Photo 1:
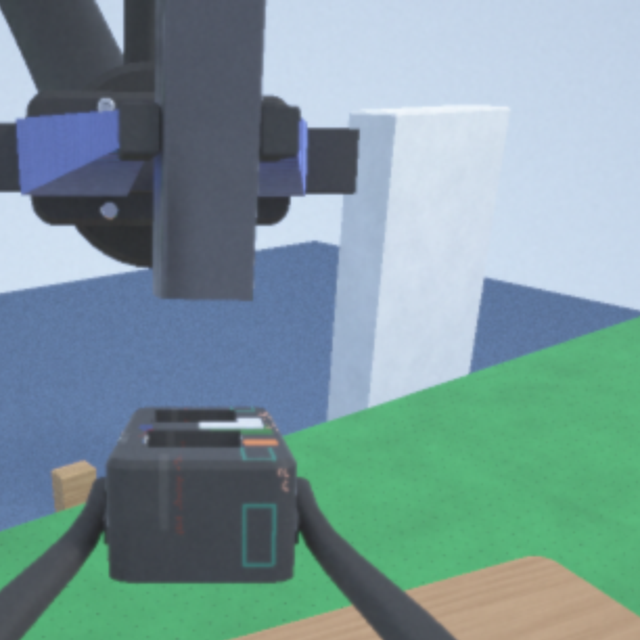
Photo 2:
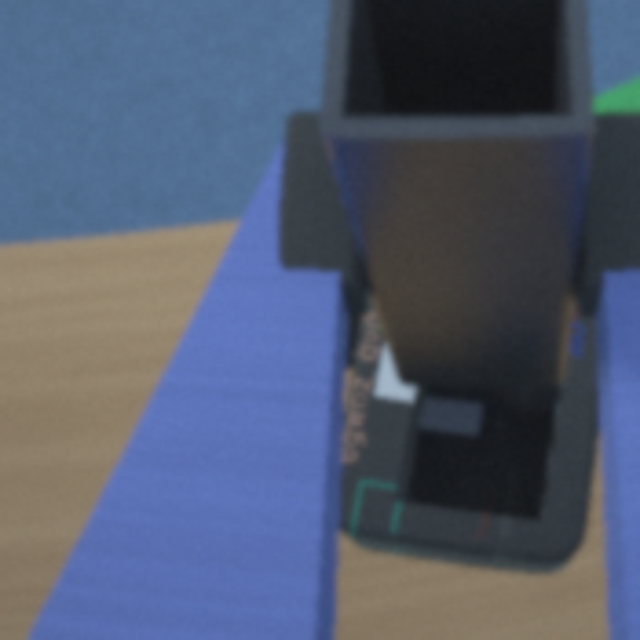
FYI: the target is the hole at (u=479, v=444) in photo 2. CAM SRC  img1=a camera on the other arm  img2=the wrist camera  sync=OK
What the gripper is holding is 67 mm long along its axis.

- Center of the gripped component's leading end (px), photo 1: [200, 297]
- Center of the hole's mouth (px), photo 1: [194, 415]
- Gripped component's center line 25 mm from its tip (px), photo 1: [204, 177]
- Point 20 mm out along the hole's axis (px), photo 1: [194, 332]
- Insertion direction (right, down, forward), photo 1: [0.00, 0.97, 0.24]
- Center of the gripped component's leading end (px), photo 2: [480, 311]
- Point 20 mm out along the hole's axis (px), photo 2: [478, 417]
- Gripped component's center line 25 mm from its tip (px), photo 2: [474, 235]
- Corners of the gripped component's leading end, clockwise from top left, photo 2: [400, 239], [560, 237], [566, 384], [395, 386]
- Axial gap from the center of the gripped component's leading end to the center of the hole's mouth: 28.3 mm
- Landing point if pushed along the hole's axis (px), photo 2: [481, 364]
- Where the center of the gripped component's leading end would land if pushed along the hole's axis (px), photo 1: [200, 423]
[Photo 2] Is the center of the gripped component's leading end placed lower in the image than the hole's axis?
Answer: No
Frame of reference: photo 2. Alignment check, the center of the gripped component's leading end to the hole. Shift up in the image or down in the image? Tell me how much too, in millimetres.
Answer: Down, 12.1 mm
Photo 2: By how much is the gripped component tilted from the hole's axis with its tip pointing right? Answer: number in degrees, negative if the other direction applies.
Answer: 1
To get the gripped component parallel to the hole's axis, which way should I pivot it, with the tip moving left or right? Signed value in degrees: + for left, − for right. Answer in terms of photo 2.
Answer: 1
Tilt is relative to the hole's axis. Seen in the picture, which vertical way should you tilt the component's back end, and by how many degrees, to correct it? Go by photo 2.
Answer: Down, 3°
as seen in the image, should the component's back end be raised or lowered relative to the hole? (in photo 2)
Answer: it should be lowered.
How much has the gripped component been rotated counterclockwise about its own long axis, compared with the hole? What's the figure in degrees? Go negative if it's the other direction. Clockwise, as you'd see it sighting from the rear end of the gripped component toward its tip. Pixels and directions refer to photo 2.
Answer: 9
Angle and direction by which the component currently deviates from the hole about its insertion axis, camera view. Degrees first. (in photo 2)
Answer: 9° counterclockwise
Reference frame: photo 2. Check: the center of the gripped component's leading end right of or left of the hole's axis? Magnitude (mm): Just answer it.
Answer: Right, 0.3 mm
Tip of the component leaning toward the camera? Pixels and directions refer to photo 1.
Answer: No
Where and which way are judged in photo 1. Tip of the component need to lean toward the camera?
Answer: Yes
